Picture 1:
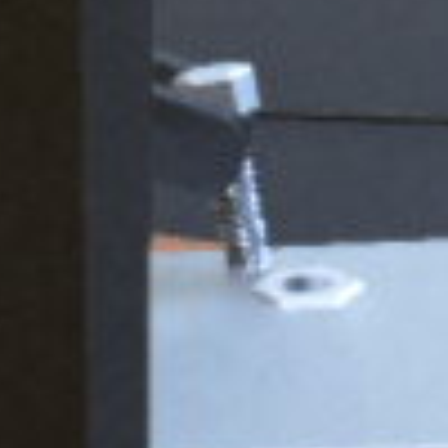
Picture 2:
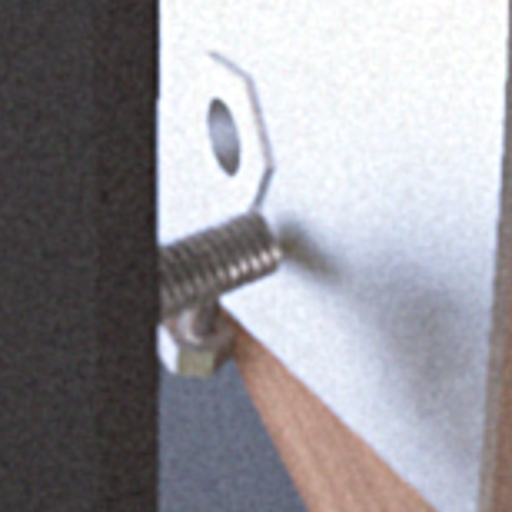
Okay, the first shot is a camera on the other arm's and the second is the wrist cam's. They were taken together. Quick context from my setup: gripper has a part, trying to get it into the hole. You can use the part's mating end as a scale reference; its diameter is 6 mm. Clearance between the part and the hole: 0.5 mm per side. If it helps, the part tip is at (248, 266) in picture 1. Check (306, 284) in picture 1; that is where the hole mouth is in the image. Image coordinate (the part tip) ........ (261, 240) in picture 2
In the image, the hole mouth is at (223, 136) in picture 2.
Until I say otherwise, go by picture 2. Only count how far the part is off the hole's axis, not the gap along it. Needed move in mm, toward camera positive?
-4 mm
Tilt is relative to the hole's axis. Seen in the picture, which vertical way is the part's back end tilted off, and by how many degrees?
Down, 7°
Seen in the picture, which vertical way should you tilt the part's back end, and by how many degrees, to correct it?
Up, 7°
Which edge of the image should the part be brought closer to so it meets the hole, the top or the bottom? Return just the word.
top
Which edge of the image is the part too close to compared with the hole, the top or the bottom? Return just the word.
bottom
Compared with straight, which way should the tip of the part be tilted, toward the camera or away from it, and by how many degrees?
Toward the camera, 5°
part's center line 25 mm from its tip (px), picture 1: (212, 83)
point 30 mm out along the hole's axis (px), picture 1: (295, 57)
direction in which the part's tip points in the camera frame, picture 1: [0.19, 0.97, 0.13]
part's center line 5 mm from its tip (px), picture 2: (207, 262)
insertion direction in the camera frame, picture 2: [0.92, -0.25, 0.32]
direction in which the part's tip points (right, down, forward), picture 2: [0.85, -0.36, 0.38]
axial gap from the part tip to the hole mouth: 0.1 cm
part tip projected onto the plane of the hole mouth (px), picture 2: (267, 238)
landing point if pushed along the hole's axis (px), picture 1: (248, 270)
